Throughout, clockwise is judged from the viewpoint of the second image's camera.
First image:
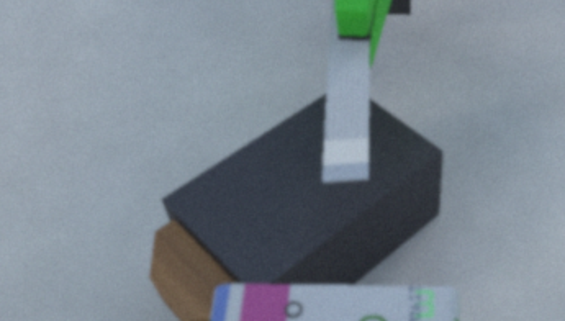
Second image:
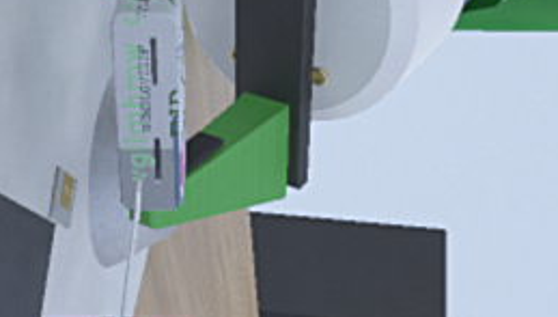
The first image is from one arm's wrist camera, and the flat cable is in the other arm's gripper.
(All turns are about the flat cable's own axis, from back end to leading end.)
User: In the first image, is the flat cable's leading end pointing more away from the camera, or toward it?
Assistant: toward
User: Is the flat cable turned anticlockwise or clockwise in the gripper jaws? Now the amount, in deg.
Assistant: clockwise, 5.6 degrees
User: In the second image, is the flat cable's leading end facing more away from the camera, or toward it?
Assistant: away
